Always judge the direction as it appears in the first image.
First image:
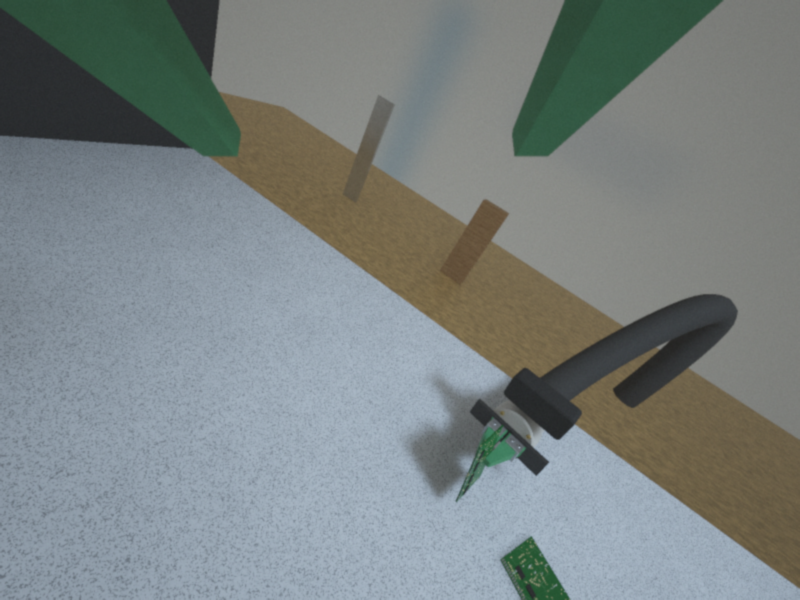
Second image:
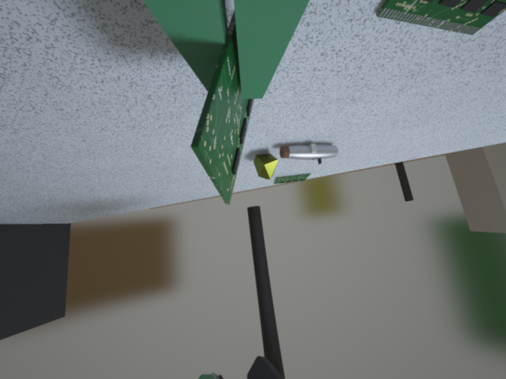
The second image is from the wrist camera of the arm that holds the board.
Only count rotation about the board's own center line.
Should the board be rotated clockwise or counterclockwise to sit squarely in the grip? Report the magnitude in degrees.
clockwise, 11.1°

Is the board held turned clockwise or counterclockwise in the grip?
counterclockwise
